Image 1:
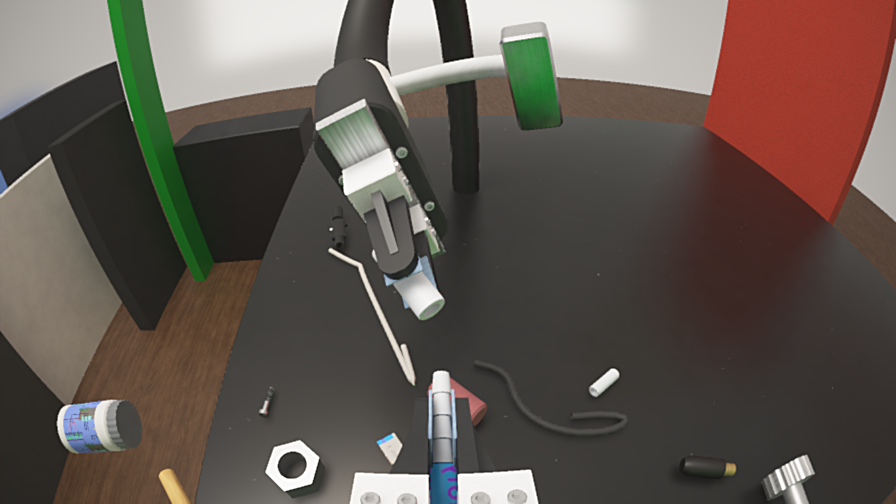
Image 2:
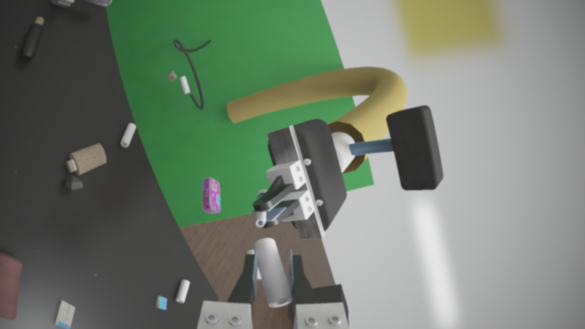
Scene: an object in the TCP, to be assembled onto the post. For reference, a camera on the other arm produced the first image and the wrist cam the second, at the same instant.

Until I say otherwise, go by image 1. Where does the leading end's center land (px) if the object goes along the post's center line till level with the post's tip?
(432, 372)

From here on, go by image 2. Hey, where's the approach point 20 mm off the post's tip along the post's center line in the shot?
(258, 237)

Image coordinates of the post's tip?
(260, 223)

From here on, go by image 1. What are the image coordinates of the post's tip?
(441, 373)

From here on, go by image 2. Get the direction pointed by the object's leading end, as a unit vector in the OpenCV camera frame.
[-0.29, -0.65, 0.71]

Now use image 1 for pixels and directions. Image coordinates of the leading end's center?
(432, 310)

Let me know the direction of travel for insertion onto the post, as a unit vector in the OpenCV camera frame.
[0.02, 0.79, -0.61]

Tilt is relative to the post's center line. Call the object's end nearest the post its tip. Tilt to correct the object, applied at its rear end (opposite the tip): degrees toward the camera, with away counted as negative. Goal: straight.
-5°

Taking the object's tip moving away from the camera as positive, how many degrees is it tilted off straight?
5°

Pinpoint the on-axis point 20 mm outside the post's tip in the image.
(440, 320)

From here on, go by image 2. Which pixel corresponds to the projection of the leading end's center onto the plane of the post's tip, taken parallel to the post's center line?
(264, 226)

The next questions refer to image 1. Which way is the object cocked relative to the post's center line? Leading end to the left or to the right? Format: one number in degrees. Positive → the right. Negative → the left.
+35

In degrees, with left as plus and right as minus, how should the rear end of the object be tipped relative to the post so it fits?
-35°

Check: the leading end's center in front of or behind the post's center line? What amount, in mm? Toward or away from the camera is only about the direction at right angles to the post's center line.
In front, 2 mm

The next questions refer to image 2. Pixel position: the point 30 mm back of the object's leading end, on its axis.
(280, 299)

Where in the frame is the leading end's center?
(263, 244)

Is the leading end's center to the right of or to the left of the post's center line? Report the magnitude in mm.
Right, 3 mm

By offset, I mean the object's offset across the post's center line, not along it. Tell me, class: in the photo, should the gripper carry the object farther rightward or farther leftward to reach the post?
It should carry it farther leftward.
